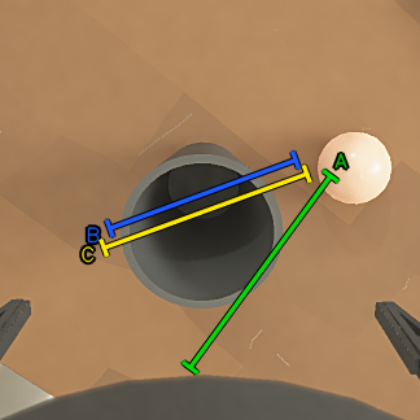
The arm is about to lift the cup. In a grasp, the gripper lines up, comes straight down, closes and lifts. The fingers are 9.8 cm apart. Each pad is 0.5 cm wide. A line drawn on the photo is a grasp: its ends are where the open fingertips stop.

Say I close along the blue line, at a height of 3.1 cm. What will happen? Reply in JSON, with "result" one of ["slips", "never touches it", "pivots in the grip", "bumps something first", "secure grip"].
{"result": "secure grip"}
